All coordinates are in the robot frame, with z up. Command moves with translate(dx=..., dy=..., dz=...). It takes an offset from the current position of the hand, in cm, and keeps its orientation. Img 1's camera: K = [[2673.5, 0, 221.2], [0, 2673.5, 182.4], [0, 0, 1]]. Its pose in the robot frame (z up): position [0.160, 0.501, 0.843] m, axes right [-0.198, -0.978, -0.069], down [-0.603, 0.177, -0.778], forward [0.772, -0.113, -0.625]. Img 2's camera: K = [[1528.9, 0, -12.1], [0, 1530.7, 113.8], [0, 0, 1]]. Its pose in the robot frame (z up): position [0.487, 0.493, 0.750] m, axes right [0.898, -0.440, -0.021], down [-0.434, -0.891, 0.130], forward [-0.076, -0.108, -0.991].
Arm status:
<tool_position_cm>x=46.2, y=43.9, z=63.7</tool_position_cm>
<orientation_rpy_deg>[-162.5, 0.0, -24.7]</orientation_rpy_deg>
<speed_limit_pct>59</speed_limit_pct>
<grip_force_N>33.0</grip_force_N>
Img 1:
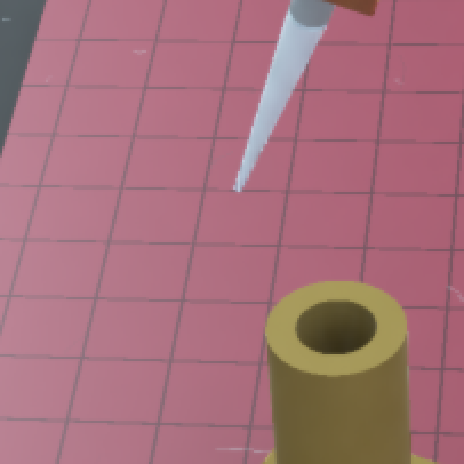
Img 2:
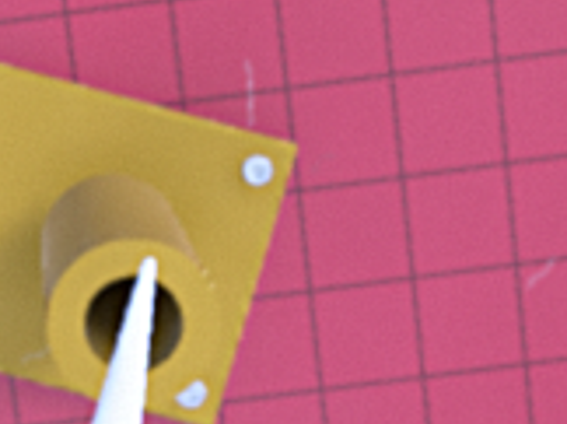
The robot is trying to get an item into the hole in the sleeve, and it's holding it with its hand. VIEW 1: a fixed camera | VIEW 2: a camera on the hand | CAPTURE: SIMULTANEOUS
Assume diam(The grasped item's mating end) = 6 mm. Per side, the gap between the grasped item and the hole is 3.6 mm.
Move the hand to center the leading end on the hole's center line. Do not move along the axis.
translate(dx=-0.6, dy=-1.3, dz=0.0)
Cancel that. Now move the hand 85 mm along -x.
translate(dx=-8.5, dy=0.0, dz=0.0)
